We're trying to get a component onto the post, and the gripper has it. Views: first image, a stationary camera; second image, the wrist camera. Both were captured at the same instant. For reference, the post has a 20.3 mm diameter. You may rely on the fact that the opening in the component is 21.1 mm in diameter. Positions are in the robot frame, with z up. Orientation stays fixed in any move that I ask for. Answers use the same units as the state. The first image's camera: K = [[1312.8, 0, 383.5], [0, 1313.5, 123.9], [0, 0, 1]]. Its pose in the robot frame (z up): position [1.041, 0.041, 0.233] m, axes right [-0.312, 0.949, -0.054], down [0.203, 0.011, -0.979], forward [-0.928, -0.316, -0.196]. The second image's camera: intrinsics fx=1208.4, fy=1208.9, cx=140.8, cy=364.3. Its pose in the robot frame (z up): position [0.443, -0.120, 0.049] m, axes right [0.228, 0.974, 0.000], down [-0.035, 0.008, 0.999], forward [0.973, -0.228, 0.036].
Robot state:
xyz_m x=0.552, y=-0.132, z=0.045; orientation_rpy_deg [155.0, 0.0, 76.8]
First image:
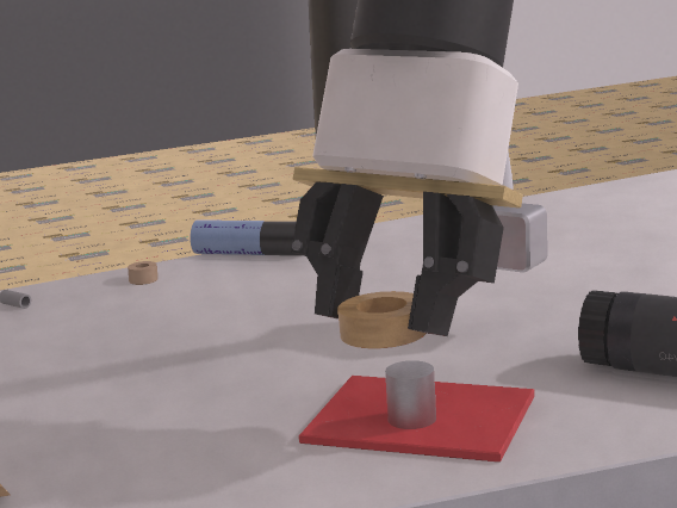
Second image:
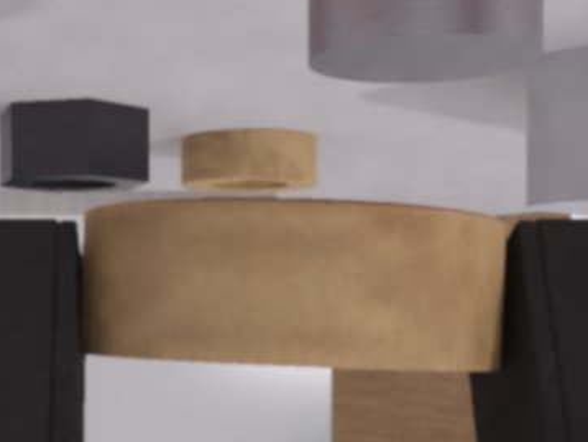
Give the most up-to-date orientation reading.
[155.0, 0.0, 76.8]

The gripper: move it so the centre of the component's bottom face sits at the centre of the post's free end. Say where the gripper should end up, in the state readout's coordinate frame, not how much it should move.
x=0.555, y=-0.121, z=0.031
